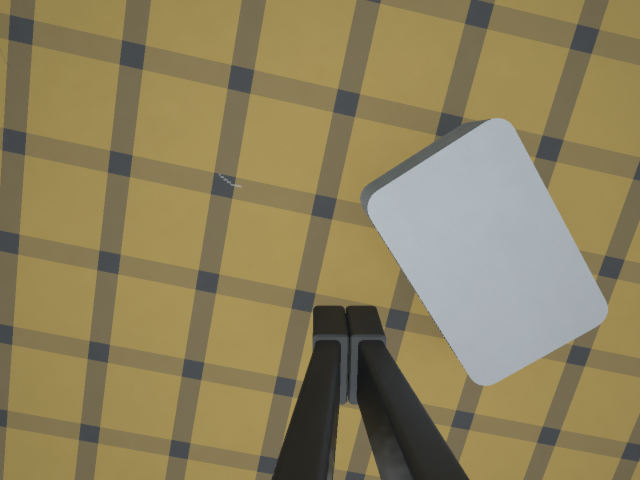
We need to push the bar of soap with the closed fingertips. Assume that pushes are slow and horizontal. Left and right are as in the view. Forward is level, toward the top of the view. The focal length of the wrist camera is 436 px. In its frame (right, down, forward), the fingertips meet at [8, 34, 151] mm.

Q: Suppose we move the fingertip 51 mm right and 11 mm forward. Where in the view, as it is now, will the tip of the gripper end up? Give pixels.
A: [494, 307]

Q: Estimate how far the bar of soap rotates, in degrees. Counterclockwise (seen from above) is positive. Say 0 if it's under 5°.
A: 36
